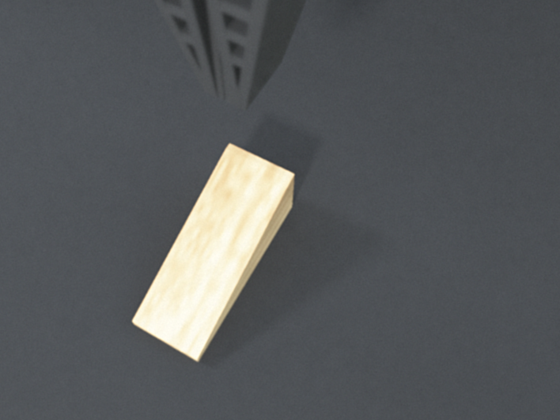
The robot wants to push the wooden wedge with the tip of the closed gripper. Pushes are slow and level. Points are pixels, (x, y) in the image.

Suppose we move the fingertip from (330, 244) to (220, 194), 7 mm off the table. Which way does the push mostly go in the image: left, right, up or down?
left

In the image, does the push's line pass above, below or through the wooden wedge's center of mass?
Above it

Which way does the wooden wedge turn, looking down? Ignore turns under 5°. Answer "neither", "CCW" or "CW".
CCW
